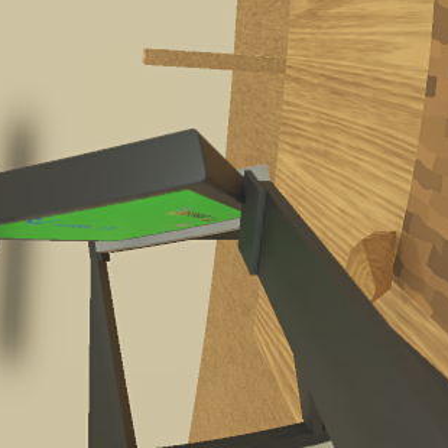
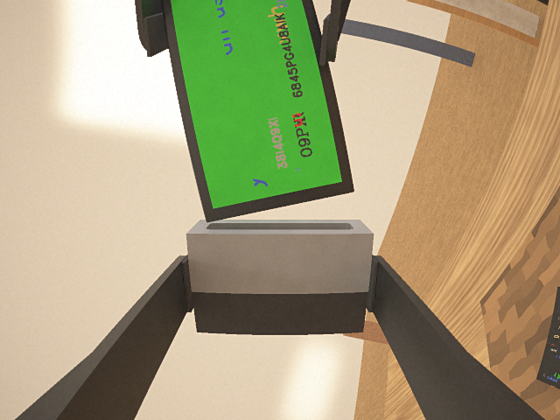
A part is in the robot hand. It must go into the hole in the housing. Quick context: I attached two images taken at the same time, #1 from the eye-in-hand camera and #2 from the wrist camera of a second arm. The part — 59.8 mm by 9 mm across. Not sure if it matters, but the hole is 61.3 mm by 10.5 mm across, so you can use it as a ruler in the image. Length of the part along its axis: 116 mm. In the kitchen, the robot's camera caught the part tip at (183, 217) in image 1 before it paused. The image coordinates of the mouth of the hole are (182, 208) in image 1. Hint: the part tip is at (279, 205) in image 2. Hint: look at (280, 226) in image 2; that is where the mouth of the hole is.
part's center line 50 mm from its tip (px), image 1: (145, 210)
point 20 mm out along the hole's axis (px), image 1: (181, 203)
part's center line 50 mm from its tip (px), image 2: (252, 81)
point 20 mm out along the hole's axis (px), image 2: (280, 178)
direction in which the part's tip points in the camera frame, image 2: [0.21, 0.96, 0.20]
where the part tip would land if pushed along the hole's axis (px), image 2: (279, 229)
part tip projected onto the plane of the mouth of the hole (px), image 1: (184, 219)

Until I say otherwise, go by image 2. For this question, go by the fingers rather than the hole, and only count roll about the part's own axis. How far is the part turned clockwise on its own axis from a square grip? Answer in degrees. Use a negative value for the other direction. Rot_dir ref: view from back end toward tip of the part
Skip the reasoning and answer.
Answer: -9.7

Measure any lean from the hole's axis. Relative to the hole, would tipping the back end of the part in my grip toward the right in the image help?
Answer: Yes

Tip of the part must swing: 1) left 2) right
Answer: 1

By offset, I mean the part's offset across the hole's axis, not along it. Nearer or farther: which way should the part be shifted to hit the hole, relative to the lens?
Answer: Farther

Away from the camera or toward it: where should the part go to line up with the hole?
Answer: Away from it

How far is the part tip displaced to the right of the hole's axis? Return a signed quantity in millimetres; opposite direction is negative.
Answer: -0.1

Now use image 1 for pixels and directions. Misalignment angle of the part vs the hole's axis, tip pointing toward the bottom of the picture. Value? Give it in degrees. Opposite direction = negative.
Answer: -1.7

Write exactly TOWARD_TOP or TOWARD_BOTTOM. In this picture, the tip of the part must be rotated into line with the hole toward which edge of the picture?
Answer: TOWARD_BOTTOM
